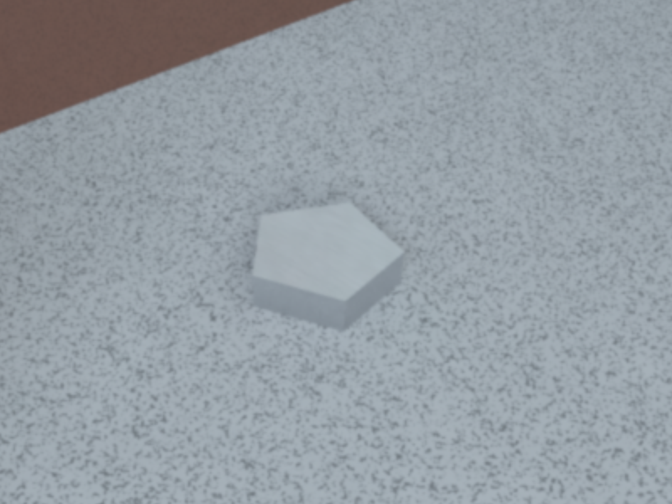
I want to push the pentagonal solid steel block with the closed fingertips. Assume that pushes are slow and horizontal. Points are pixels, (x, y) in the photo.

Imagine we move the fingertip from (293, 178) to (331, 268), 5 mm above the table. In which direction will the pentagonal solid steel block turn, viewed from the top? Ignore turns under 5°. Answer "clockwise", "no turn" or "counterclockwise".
clockwise
